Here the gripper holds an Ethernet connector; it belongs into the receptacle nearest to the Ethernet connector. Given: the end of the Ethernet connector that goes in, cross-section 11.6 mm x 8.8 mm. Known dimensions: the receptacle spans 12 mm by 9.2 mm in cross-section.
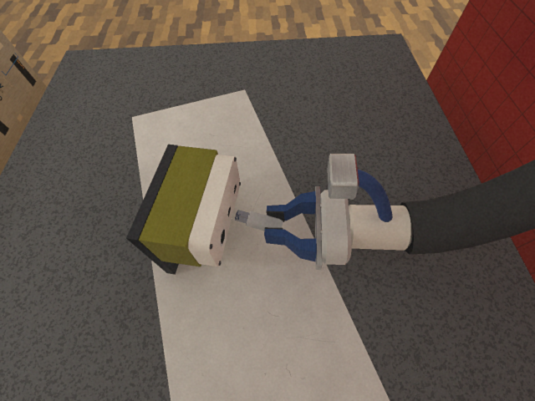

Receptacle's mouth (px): (229, 211)
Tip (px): (236, 215)
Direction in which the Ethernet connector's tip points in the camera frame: [-0.96, -0.26, 0.06]
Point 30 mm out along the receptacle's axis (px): (254, 214)
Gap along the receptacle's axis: 8.0 mm
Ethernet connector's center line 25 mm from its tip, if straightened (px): (256, 217)
